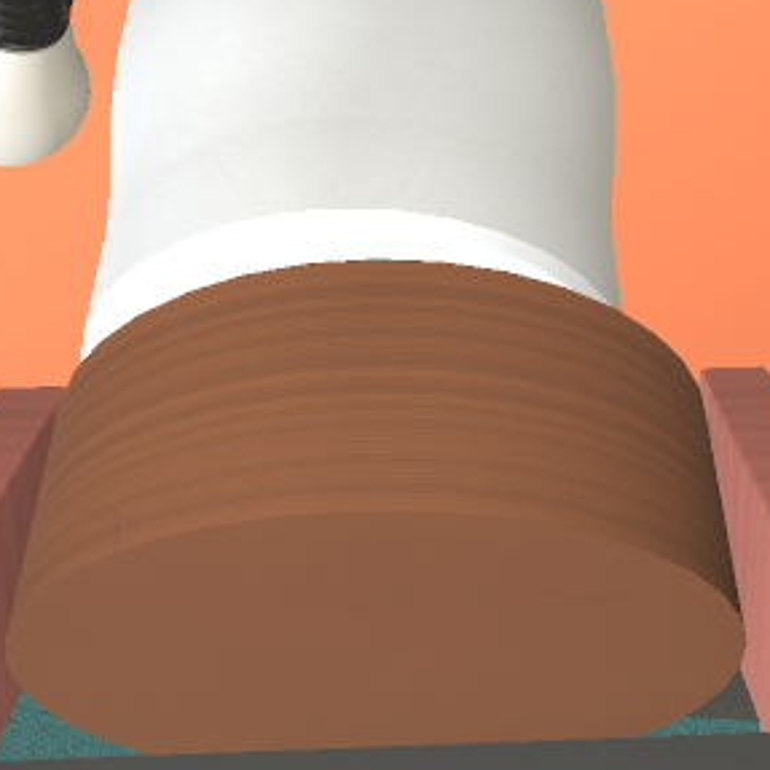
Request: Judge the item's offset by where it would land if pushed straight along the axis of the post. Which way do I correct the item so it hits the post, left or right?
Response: left
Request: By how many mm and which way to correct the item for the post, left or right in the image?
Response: 3 mm left
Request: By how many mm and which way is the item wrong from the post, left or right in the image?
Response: 3 mm right
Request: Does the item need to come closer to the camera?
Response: No.
